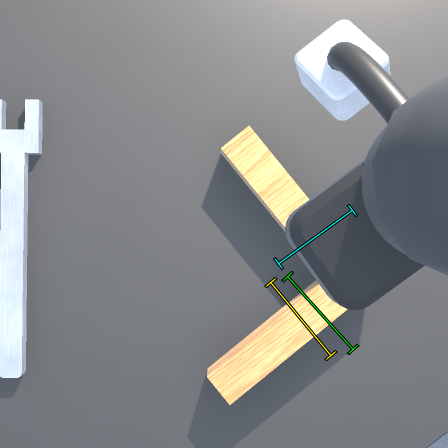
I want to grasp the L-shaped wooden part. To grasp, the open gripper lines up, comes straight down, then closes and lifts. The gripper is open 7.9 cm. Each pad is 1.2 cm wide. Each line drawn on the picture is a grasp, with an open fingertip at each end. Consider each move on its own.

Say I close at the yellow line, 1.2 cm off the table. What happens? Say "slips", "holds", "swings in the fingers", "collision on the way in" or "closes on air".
holds

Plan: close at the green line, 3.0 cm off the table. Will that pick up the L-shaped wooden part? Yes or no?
Yes
